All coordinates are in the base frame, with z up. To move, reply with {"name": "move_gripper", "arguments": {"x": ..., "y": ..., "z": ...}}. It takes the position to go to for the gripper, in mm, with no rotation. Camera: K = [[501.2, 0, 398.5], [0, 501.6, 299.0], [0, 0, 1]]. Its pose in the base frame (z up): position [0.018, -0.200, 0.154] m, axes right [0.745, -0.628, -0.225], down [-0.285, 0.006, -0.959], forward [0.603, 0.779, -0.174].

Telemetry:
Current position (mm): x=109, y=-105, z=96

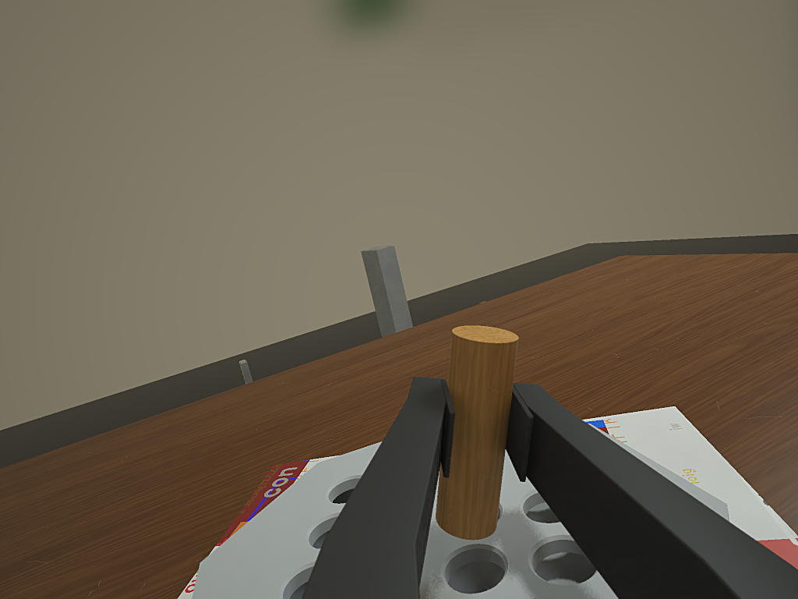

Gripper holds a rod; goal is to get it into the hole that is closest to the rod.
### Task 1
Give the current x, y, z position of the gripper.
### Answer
x=109, y=-105, z=96

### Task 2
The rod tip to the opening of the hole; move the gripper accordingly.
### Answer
{"name": "move_gripper", "arguments": {"x": 108, "y": -105, "z": 82}}

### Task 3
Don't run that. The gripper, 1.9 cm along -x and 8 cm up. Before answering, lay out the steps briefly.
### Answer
Now at x=109, y=-105, z=96
Move by x=-19, y=0, z=80
x: 109 - 19 = 90
y: -105 + 0 = -105
z: 96 + 80 = 176
Answer: {"name": "move_gripper", "arguments": {"x": 90, "y": -105, "z": 176}}
